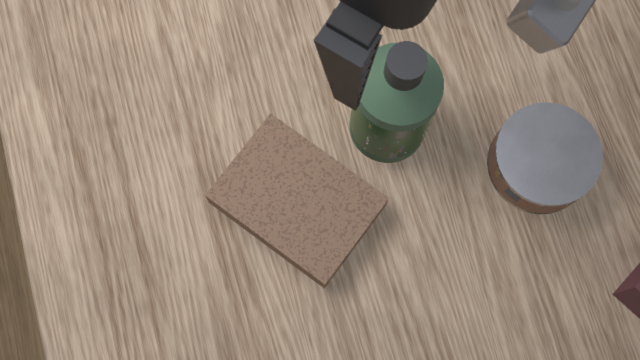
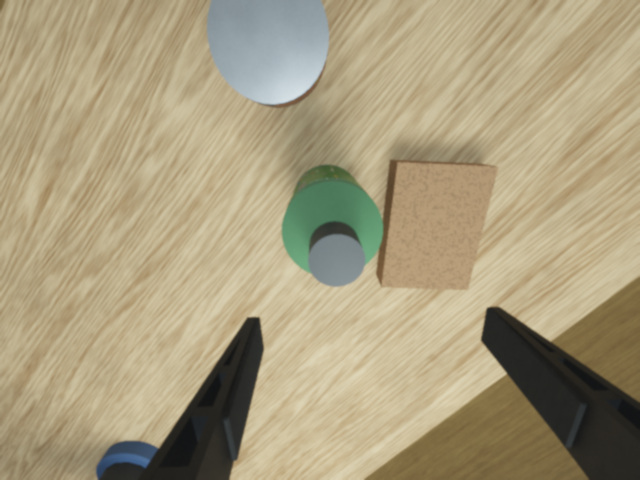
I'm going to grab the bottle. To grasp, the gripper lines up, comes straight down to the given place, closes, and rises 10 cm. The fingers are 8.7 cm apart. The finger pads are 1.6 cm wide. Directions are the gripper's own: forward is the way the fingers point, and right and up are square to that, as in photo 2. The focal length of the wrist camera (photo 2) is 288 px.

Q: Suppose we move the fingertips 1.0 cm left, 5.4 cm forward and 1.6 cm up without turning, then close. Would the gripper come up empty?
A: No.

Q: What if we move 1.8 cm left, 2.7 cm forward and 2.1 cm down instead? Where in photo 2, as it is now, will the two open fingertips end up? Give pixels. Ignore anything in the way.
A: (241, 335) and (412, 327)

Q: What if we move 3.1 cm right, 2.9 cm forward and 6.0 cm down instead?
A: (338, 386) and (493, 380)

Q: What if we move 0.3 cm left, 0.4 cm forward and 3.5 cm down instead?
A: (266, 391) and (459, 383)

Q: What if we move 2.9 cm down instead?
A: (269, 388) and (472, 380)

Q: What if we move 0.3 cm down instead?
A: (262, 340) and (481, 330)

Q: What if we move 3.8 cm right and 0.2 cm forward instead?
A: (356, 325) and (574, 316)

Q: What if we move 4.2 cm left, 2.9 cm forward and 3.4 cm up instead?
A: (171, 231) and (364, 223)
